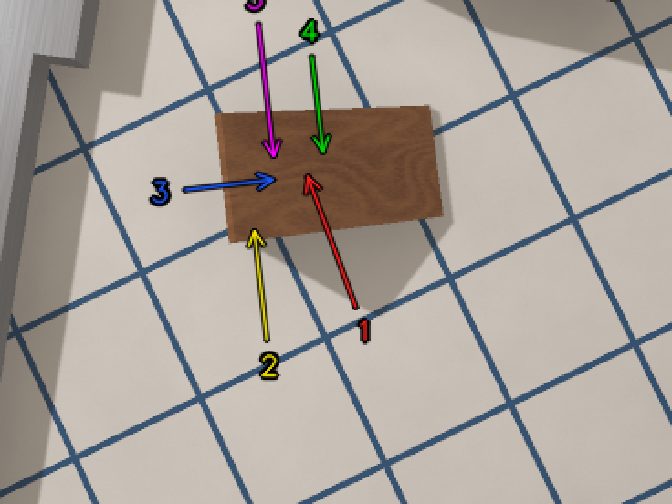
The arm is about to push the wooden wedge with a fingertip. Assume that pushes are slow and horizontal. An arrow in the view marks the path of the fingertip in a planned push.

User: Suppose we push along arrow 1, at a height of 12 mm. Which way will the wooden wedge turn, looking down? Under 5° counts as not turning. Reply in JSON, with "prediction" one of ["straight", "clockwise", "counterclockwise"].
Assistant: {"prediction": "straight"}
